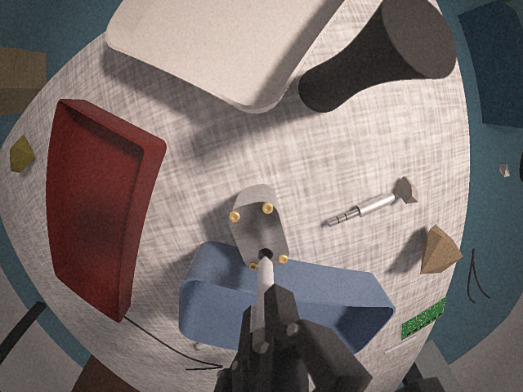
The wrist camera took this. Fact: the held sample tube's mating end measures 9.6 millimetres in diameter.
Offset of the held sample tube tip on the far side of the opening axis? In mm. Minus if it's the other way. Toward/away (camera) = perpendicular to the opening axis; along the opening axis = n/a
2.4
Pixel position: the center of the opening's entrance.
(265, 254)
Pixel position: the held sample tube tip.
(265, 257)
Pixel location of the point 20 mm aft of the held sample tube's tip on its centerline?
(265, 276)
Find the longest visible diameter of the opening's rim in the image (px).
15 px
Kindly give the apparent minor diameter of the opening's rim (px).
12 px
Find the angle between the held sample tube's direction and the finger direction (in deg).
0°
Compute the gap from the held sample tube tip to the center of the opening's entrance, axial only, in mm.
0.2 mm
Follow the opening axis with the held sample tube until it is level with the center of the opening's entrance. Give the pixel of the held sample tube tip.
(265, 257)
